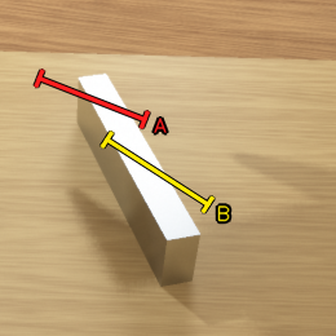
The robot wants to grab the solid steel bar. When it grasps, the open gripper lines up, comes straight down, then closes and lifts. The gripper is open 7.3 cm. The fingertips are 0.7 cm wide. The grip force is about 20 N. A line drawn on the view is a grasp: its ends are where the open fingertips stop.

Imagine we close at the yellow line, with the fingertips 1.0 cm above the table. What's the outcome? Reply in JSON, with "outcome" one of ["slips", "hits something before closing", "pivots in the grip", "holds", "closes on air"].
{"outcome": "hits something before closing"}
